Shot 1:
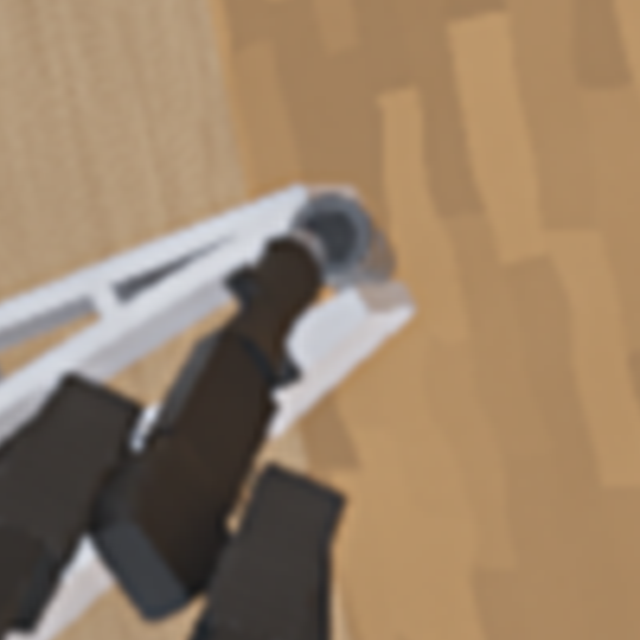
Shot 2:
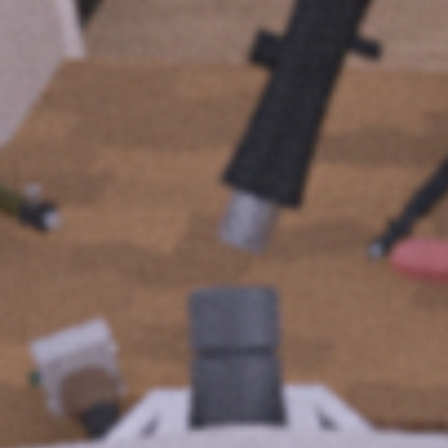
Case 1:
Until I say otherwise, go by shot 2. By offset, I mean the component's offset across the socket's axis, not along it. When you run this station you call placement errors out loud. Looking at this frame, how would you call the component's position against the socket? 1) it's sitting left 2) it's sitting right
2
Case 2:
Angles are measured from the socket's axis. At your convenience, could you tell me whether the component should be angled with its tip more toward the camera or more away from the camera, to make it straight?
Toward
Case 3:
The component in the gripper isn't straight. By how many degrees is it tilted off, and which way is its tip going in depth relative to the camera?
16°, tip away from the camera
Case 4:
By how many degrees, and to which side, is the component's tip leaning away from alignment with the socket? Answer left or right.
22 degrees, left
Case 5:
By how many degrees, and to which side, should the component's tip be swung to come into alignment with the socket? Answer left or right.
22 degrees, right
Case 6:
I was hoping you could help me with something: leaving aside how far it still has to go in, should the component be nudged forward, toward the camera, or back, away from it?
back
